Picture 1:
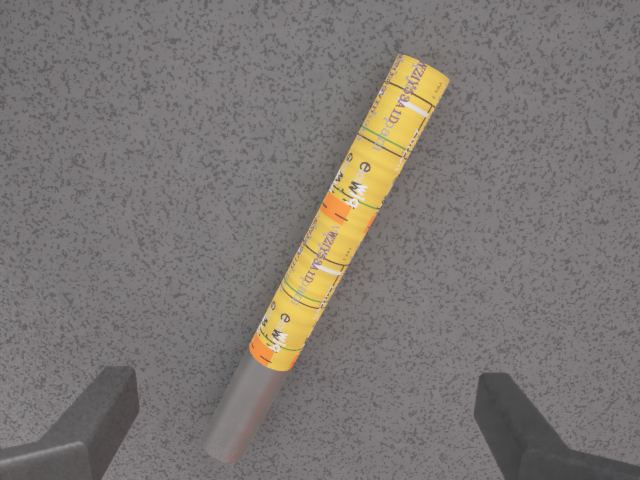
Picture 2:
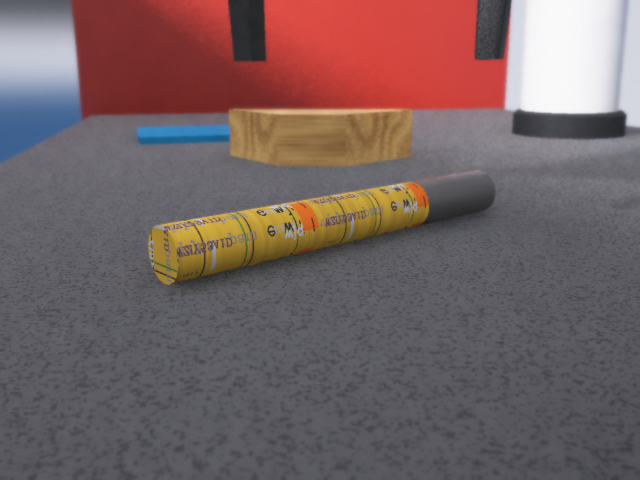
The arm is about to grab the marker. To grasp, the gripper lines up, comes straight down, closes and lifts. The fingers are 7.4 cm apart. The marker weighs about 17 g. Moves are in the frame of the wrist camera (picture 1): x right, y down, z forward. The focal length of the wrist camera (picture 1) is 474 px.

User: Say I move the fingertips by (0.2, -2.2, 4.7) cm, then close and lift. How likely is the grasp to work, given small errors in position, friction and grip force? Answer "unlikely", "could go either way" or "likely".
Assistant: likely
